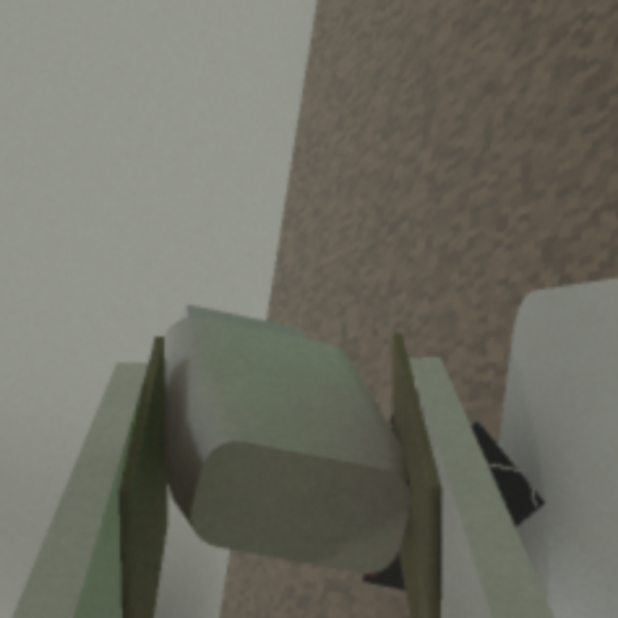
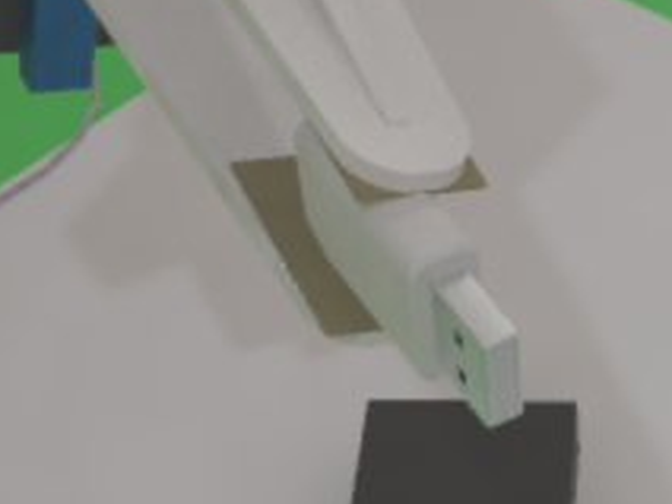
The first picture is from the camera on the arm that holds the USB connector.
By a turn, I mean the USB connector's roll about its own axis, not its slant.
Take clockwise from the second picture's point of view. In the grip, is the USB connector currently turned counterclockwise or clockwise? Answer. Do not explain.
counterclockwise
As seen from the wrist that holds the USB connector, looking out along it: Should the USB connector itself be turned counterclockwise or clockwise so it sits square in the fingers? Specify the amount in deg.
counterclockwise, 15°
